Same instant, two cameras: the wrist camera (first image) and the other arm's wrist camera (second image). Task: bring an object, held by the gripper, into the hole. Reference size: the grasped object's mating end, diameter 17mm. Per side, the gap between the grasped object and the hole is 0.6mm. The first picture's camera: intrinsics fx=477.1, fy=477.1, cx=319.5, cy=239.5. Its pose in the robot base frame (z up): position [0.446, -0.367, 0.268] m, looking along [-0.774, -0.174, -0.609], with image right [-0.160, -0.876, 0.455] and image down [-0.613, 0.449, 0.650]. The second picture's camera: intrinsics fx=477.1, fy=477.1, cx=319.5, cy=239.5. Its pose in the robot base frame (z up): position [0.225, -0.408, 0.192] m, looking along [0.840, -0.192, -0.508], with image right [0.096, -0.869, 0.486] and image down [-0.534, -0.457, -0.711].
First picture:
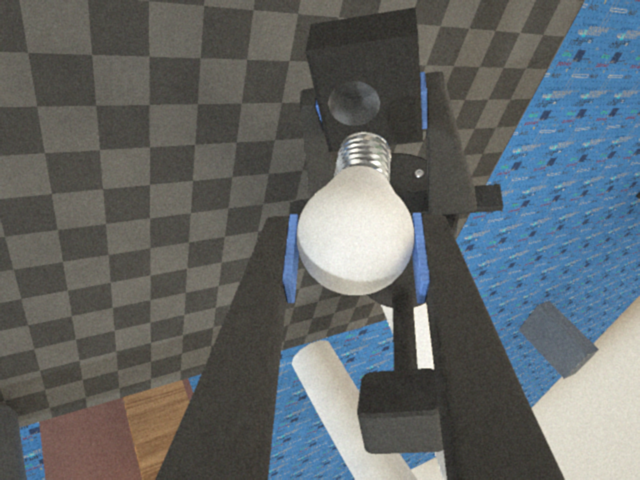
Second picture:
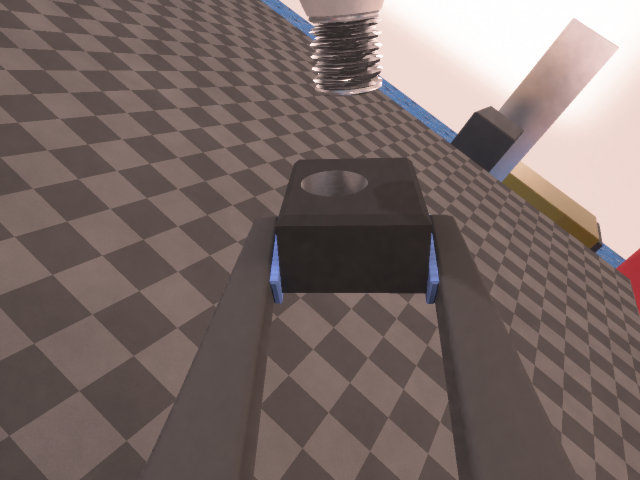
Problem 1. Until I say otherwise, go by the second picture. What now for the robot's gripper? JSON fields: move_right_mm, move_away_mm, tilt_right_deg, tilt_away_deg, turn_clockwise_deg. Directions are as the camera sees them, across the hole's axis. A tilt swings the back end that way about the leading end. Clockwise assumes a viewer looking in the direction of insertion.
{"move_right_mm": -4.1, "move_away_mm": 1.8, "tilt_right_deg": 3, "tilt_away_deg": 0, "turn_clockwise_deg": 0}
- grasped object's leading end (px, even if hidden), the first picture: (364, 151)
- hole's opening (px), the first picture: (354, 104)
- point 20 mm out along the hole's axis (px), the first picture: (351, 139)
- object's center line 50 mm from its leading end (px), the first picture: (350, 276)
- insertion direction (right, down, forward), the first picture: [0.08, -0.76, 0.65]
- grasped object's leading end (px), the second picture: (348, 89)
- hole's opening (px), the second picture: (334, 182)
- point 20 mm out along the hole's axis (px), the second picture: (332, 109)
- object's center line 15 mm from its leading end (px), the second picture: (344, 21)
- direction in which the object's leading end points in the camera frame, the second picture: [0.09, 0.87, 0.48]
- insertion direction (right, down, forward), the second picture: [0.04, 0.87, 0.49]
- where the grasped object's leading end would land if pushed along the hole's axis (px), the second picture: (349, 184)
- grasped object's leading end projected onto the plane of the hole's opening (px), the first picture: (366, 106)
